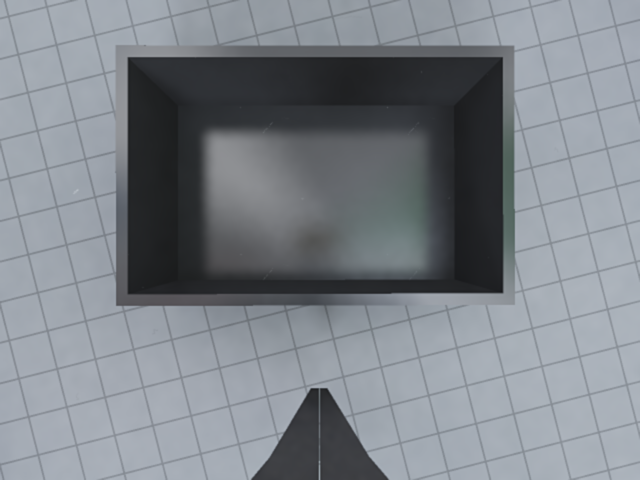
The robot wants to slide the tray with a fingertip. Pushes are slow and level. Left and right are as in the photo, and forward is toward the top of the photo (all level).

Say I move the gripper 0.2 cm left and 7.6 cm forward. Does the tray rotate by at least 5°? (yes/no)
no

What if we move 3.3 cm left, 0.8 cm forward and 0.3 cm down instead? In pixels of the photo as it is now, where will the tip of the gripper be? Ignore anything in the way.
(244, 374)
